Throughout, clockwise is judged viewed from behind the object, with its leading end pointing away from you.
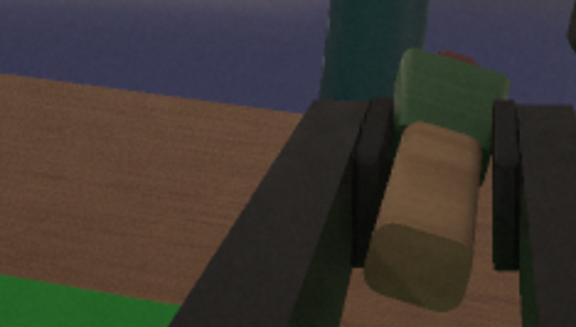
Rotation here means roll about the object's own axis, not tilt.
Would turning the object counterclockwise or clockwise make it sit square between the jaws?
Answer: counterclockwise

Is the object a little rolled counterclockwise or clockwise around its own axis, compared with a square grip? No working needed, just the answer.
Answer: clockwise
